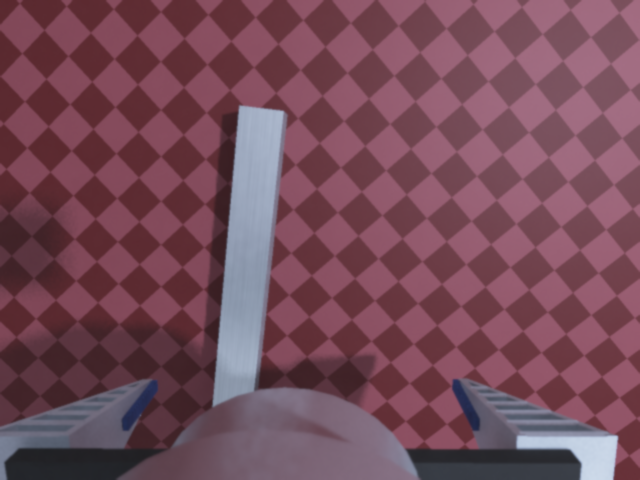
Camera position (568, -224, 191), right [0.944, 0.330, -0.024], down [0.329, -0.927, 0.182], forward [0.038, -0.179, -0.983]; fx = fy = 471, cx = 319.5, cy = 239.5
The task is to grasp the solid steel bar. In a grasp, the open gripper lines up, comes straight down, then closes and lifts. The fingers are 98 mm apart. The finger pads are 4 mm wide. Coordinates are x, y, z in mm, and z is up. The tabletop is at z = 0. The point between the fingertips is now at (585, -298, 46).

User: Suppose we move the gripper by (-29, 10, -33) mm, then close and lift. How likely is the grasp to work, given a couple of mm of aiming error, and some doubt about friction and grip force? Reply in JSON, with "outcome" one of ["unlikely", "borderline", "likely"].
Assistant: {"outcome": "borderline"}

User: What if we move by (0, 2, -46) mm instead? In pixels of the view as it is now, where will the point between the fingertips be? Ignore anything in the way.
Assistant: (311, 328)

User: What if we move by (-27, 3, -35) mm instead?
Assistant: (248, 315)
